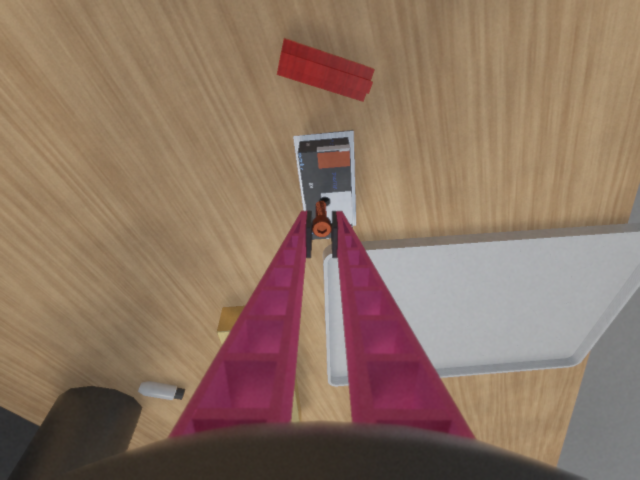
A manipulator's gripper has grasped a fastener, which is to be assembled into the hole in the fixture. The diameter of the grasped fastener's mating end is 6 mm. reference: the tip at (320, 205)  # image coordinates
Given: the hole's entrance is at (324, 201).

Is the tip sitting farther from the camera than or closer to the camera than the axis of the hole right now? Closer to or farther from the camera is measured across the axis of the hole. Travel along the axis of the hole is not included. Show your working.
Tip at (320, 205), hole at (324, 201)
Gap along the axis ≈ 6.7 mm
Pushed straight in, it lands at (320, 199)
Its miss has a component of 2.4 px closer to the camera
Scale that way ≈ 1.58 px/mm
Offset = 2.4 / 1.58 = 1.5 mm
Final answer: Closer
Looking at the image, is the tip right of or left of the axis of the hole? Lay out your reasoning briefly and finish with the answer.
Tip at (320, 205), hole at (324, 201)
Gap along the axis ≈ 6.7 mm
Pushed straight in, it lands at (320, 199)
Its miss has a component of 4.1 px left
Scale that way ≈ 1.8 px/mm
Offset = 4.1 / 1.8 = 2.3 mm
Final answer: Left
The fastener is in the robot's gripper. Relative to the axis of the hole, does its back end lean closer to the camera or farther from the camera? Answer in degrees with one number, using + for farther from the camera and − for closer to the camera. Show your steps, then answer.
If it were straight, the fastener would be seen about 30° from end-on
It's seen about 27° from end-on
Its back end leans 30 - 27 = 3° closer to the camera, so its tip points farther from the camera
Final answer: -3
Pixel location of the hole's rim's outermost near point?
(324, 196)
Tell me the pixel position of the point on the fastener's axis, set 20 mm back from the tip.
(321, 224)
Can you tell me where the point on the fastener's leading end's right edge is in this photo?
(326, 205)
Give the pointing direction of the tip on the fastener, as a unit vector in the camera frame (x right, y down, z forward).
[-0.02, -0.55, 0.84]
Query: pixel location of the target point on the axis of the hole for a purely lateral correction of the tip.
(325, 208)
